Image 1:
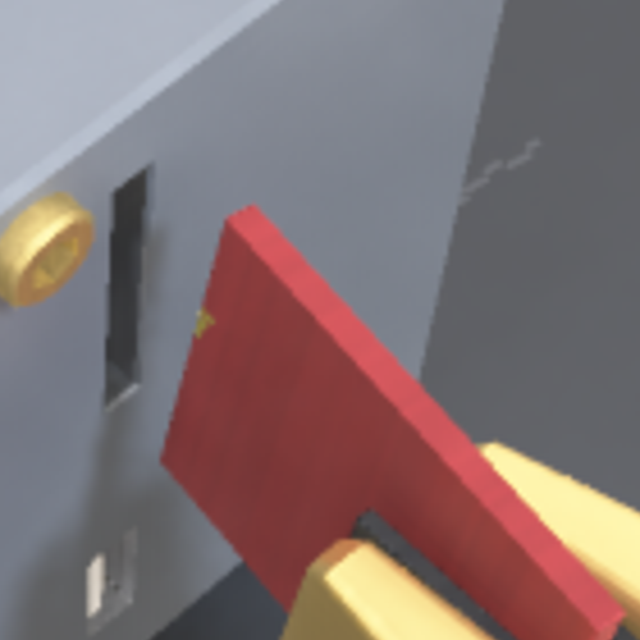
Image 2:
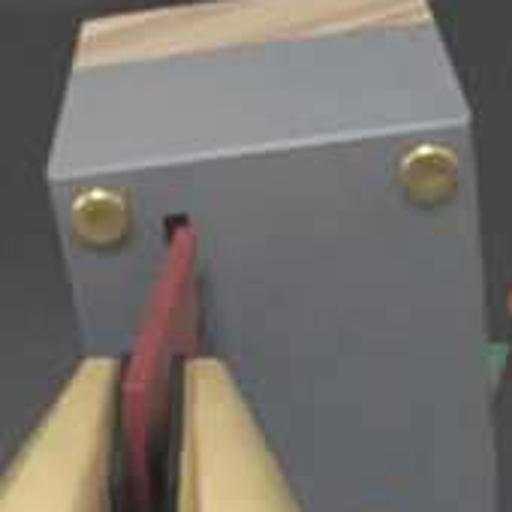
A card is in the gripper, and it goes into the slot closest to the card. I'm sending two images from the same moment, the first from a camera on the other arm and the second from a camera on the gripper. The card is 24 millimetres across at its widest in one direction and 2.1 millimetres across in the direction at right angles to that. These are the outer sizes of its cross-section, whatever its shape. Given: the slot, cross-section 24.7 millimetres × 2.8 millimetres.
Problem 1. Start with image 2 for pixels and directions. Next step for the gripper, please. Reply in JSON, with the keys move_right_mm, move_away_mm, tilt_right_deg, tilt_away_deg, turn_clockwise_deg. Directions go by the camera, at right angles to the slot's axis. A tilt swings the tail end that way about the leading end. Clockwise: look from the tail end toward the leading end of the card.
{"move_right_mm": 0.3, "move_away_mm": 2.3, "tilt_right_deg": 8, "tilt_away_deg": -1, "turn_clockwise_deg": -9}
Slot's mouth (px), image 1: [127, 295]
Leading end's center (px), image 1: [202, 337]
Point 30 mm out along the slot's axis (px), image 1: [489, 615]
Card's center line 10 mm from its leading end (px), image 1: [305, 455]
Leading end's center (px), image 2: [188, 318]
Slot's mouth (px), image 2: [191, 308]
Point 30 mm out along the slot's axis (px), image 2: [186, 457]
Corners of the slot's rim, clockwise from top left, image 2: [162, 218], [186, 215], [218, 392], [196, 395]
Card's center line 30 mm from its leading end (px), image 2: [141, 477]
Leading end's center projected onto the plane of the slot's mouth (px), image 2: [189, 291]
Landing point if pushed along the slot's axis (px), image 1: [130, 273]
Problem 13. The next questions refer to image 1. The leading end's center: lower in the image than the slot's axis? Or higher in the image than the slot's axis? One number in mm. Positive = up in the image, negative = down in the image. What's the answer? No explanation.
1.1
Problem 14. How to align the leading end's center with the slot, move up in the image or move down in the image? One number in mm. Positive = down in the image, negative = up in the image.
1.1
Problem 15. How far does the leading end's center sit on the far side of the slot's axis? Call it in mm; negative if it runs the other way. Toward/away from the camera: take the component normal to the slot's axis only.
-2.0
